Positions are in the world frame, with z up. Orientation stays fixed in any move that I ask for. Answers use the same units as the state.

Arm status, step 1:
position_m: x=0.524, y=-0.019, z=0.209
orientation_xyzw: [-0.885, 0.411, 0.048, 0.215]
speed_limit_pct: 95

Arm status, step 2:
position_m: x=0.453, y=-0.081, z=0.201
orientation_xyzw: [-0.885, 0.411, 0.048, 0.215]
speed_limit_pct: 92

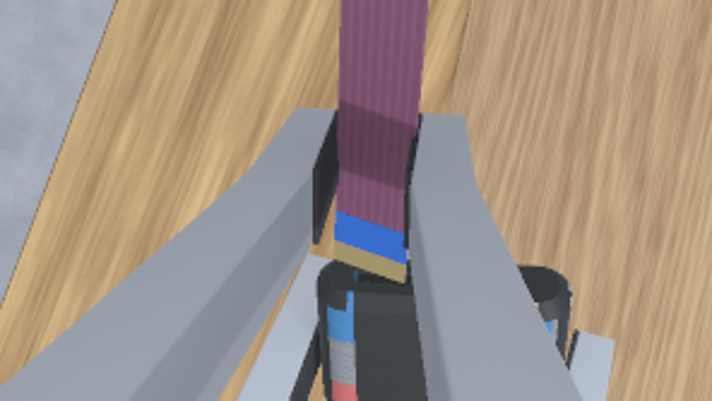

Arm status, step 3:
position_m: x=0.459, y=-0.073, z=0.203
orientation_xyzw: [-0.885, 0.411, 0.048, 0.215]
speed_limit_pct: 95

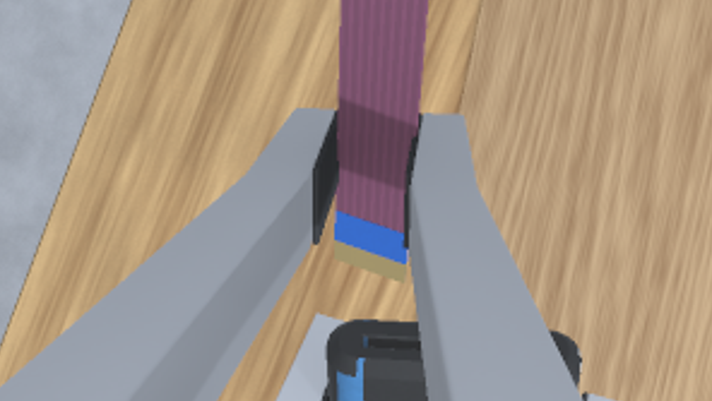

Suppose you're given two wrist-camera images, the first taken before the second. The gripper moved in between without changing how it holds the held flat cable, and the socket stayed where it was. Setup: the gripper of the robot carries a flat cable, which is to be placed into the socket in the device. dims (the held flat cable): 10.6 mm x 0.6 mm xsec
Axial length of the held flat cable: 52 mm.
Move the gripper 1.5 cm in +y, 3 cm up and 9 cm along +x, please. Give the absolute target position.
x=0.549, y=-0.058, z=0.233

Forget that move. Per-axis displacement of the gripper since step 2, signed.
x=0.006, y=0.008, z=0.002
